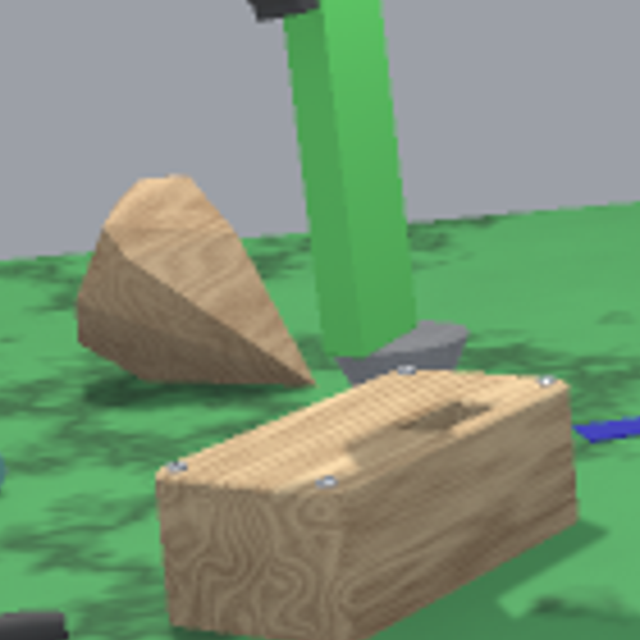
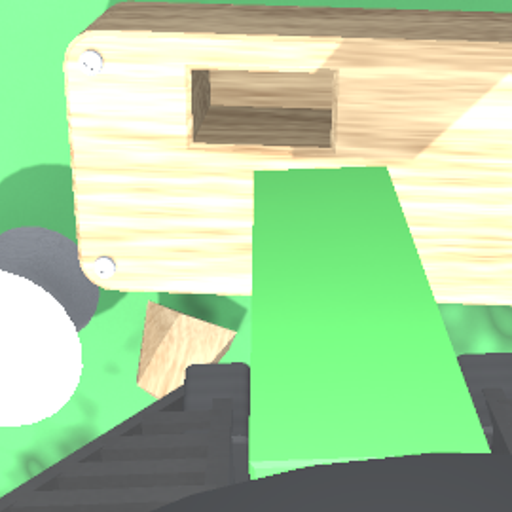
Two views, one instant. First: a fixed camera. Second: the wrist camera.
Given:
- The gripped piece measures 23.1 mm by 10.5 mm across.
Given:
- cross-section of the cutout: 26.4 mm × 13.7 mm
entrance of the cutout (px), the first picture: (445, 414)
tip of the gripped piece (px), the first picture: (371, 342)
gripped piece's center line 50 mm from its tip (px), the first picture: (346, 124)
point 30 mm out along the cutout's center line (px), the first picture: (434, 284)
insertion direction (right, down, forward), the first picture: [0.08, 0.99, 0.14]
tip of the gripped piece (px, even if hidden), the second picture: (320, 196)
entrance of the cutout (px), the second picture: (261, 110)
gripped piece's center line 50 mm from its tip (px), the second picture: (337, 303)
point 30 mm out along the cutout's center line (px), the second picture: (247, 155)
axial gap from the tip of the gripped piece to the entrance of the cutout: 19.1 mm
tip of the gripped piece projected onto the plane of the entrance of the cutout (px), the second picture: (323, 165)
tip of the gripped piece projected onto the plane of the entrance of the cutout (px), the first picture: (379, 424)
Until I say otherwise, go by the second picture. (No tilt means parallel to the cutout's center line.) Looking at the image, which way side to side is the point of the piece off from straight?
Left
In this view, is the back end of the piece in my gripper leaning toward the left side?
No
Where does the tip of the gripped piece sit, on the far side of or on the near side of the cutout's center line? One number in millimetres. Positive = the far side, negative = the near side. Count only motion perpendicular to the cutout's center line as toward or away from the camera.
8.0
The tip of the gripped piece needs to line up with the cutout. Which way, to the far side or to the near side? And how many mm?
near side, 8.0 mm
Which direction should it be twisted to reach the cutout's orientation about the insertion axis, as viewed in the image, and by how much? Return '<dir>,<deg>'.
clockwise,3
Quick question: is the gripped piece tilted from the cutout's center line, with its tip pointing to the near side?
no
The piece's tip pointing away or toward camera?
away
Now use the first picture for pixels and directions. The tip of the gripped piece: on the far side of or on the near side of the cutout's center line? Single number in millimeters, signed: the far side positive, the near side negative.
-3.9
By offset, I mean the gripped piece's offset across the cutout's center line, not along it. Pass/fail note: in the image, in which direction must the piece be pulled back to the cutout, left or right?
Right
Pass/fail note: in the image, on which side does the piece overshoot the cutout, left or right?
Left
